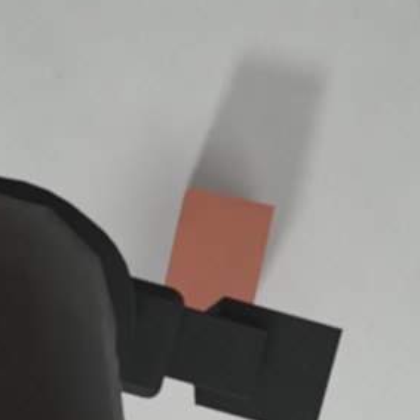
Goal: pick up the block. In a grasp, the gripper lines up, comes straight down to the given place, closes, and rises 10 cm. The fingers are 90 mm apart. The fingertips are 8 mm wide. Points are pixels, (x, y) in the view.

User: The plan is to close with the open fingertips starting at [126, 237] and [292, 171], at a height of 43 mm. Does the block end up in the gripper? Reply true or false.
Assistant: false
